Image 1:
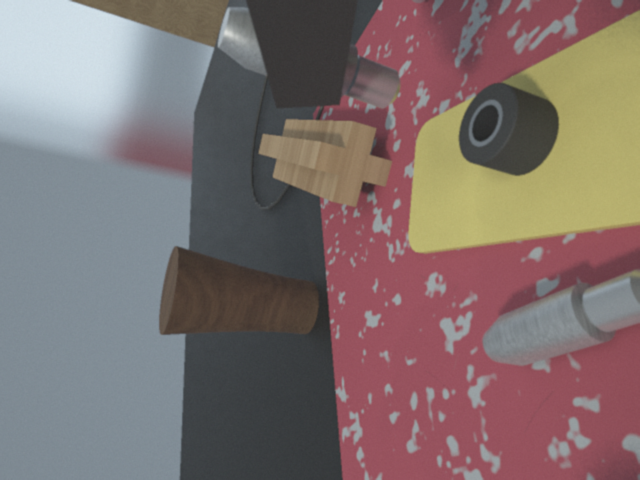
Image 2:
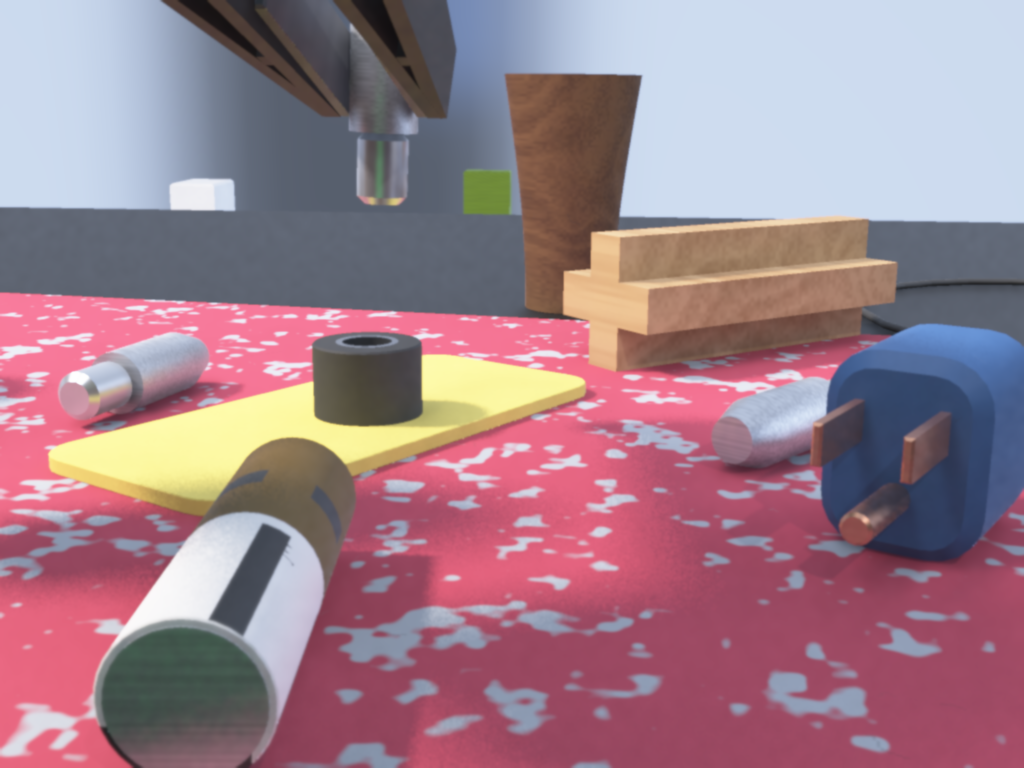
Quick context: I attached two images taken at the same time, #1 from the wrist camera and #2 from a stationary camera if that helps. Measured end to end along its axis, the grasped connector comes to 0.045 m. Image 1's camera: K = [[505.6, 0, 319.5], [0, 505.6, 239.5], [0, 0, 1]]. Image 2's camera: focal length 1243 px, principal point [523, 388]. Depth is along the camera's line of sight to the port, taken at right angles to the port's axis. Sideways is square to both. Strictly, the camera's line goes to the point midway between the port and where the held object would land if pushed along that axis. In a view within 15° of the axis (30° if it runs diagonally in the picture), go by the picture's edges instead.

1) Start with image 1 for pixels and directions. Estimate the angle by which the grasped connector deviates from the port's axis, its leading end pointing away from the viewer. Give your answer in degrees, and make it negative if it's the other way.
-1.8

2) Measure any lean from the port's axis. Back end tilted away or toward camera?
away

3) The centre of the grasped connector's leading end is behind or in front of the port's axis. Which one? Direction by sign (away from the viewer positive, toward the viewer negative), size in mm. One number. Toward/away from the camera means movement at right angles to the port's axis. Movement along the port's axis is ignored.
4

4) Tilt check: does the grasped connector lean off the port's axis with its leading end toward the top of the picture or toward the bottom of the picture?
down

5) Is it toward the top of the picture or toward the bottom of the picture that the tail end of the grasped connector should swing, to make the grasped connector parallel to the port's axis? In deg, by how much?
down, 1.6°
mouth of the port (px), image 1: [485, 123]
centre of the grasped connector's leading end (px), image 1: [393, 90]
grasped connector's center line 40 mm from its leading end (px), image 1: [243, 34]
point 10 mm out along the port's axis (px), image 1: [455, 113]
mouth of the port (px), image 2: [367, 341]
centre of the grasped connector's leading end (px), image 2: [381, 203]
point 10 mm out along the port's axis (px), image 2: [366, 293]
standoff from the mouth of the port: 28 mm
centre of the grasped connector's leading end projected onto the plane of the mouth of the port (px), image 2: [384, 340]
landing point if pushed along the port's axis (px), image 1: [478, 119]

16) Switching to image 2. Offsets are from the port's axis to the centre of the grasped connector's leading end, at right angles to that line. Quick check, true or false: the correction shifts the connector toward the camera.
True

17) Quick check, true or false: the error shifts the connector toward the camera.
False

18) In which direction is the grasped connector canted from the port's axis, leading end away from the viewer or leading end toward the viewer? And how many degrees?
away, 1.0°
